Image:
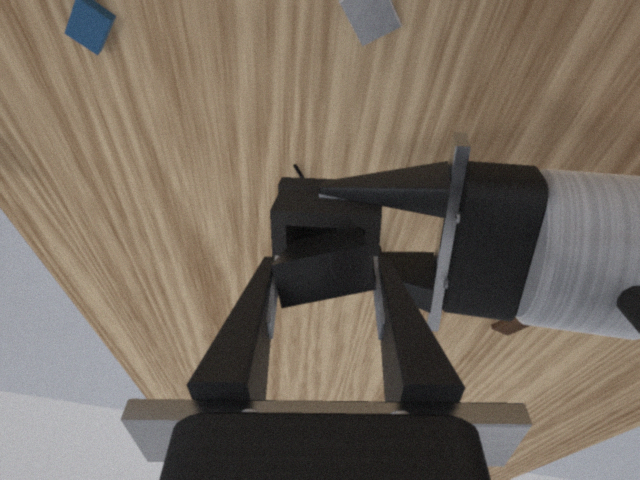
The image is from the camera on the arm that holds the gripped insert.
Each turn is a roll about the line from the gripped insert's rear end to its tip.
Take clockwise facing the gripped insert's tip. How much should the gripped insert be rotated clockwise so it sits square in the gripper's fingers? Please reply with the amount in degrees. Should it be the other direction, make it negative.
-12.7
